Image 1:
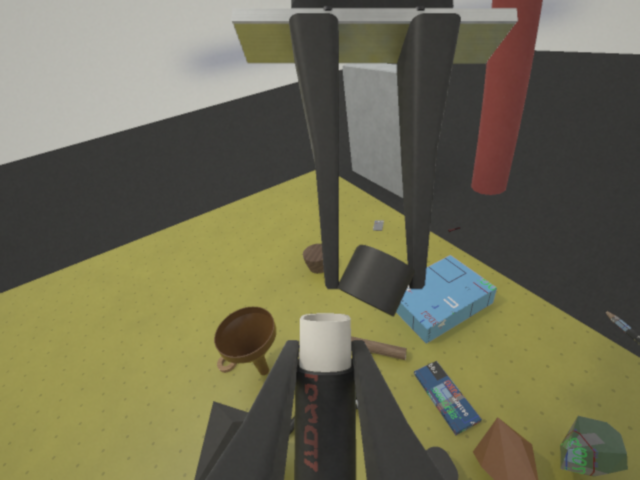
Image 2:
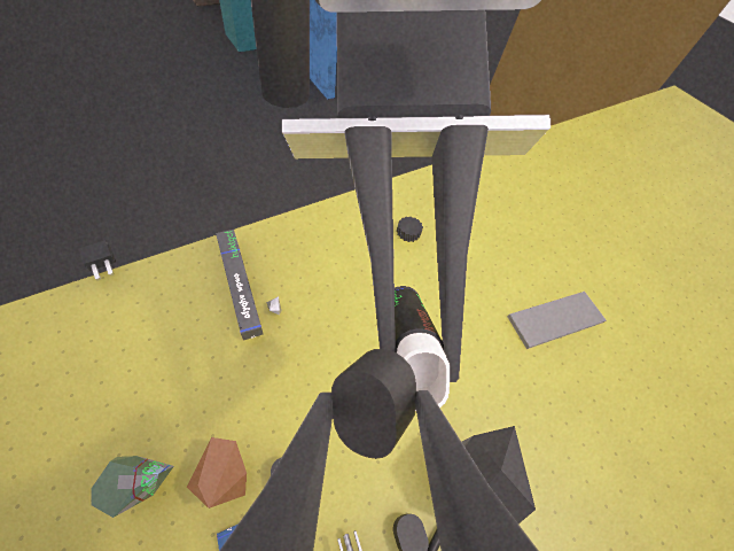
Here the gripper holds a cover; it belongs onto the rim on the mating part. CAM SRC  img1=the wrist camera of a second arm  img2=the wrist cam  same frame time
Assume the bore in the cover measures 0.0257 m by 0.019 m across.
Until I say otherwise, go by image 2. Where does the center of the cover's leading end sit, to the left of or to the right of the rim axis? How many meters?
Left, 0.014 m

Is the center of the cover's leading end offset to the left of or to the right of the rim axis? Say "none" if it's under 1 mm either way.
Left

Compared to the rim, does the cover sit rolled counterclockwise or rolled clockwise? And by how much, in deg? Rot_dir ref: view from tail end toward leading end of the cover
Counterclockwise, 1°

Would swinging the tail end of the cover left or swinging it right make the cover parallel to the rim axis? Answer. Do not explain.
Right

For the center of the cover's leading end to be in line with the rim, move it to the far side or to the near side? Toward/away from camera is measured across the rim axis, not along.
Far side

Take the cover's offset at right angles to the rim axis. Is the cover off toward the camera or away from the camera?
toward the camera

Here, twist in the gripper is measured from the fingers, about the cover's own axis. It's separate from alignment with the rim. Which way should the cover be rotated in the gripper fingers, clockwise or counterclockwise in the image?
Clockwise

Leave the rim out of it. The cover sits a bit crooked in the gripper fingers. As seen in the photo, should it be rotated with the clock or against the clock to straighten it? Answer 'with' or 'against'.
with

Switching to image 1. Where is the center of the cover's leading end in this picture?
(363, 301)

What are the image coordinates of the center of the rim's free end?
(325, 317)

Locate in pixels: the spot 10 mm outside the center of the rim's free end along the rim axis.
(325, 289)

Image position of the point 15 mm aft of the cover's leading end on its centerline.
(381, 264)

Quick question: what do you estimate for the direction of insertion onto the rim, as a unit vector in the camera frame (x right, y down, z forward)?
[0.00, 0.99, -0.11]

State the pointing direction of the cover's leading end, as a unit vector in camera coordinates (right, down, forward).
[-0.45, 0.88, -0.12]

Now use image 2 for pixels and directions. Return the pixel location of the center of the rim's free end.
(424, 380)

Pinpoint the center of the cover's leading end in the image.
(386, 388)

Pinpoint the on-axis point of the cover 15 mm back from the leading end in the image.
(366, 411)

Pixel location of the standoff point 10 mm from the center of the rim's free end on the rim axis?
(429, 395)

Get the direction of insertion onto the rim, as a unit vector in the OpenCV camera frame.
[-0.01, -0.20, 0.98]

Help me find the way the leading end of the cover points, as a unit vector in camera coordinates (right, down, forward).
[0.45, -0.20, 0.87]

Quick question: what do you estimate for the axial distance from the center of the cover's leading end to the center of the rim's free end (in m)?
0.006 m

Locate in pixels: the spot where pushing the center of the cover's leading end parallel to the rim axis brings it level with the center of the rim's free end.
(385, 380)

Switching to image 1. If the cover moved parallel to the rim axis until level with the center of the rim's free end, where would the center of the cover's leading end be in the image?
(363, 317)
